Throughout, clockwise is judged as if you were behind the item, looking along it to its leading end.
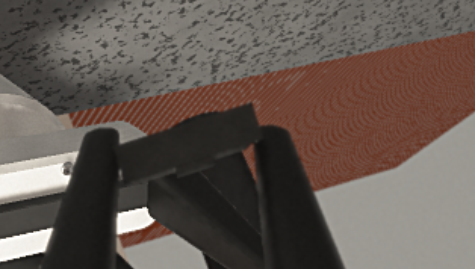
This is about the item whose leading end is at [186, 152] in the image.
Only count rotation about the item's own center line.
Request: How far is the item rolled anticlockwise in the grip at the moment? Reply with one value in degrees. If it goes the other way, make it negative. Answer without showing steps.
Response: 17
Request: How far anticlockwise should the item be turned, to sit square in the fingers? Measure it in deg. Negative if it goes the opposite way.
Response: -17
